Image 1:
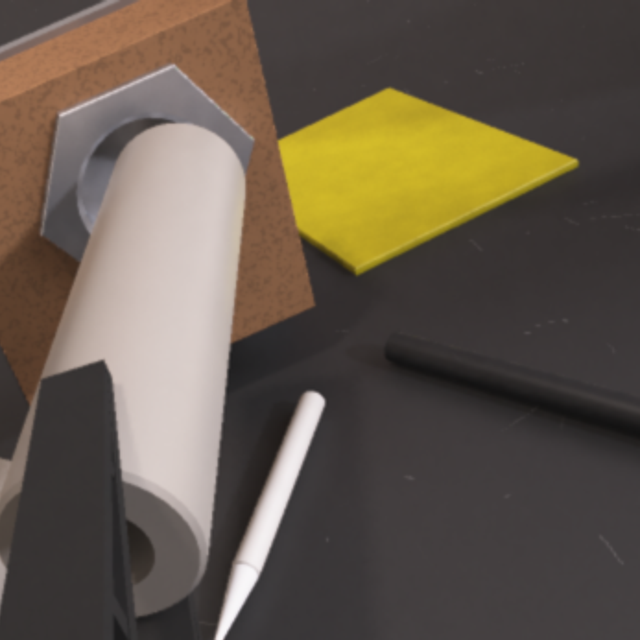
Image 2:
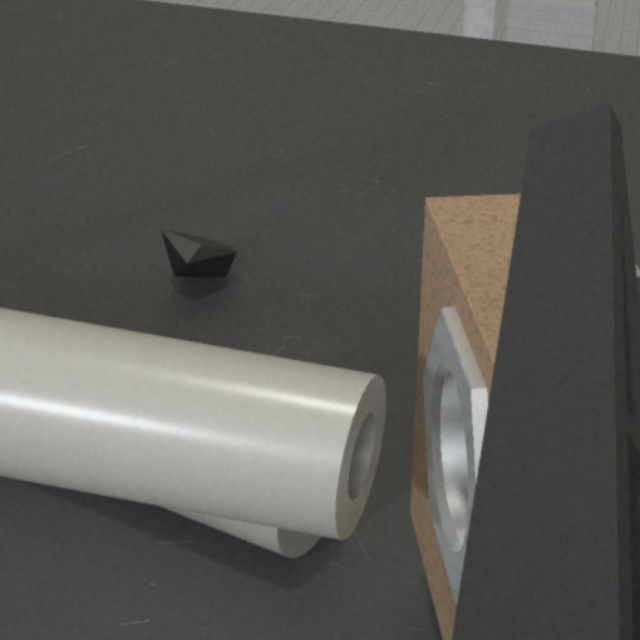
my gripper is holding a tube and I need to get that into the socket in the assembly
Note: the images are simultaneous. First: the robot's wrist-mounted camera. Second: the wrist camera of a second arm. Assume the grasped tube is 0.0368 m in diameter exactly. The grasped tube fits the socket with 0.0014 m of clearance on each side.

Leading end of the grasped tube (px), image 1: (178,188)
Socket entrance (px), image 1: (148,187)
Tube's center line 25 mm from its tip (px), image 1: (168,232)
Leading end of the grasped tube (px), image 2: (362,456)
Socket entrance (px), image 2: (448,455)
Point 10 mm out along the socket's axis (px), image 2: (405,460)
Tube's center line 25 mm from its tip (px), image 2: (254,436)
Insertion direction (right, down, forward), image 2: [0.95, -0.03, 0.32]
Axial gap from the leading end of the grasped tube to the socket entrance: 20.7 mm
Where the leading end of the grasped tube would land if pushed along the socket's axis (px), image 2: (452,446)
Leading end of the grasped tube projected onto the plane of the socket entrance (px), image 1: (155,165)
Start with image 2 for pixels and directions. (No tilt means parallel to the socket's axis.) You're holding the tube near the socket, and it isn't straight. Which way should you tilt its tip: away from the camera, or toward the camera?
away
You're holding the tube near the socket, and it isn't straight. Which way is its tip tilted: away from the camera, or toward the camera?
toward
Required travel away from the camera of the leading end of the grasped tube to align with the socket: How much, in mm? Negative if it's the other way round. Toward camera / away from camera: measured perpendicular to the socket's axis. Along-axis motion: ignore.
6.4
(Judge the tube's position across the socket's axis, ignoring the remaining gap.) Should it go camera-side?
No.
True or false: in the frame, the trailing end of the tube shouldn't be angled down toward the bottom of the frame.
False
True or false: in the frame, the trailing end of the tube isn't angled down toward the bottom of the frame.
True
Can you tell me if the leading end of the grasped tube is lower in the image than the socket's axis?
No
